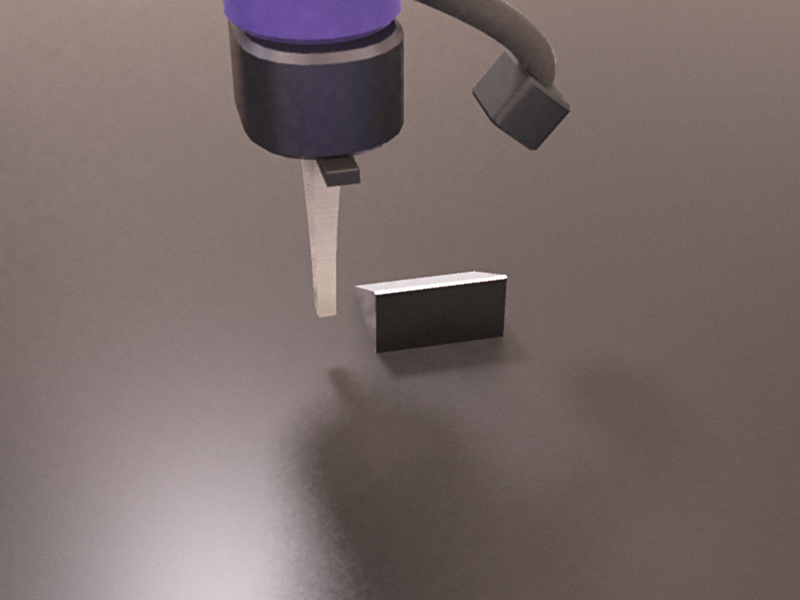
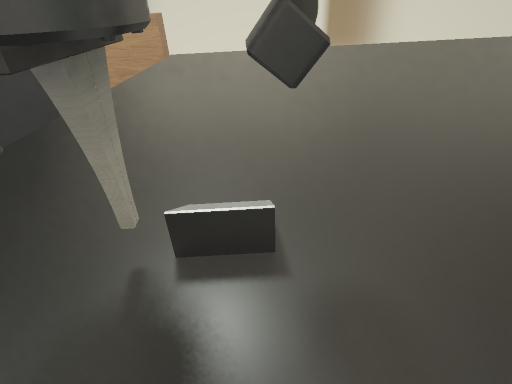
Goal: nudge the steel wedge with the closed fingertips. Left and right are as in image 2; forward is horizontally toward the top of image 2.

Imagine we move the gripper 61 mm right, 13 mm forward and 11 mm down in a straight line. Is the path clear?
No.
